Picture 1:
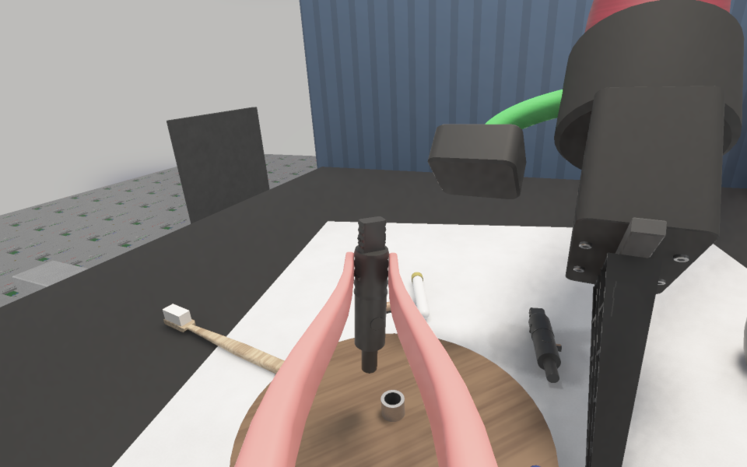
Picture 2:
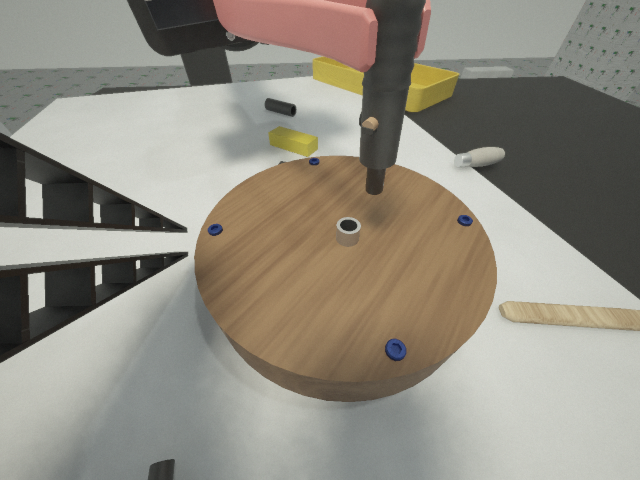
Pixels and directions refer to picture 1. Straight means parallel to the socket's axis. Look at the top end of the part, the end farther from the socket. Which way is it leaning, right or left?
Right
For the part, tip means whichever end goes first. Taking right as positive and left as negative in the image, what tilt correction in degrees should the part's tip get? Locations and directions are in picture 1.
4°
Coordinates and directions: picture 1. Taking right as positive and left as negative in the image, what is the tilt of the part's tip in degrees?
-4°
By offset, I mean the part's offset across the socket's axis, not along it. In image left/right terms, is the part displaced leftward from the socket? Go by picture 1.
Yes
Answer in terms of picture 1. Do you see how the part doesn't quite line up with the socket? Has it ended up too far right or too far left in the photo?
It's ended up too far left.
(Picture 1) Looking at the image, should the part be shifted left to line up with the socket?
No
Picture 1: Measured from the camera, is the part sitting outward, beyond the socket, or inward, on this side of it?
Outward
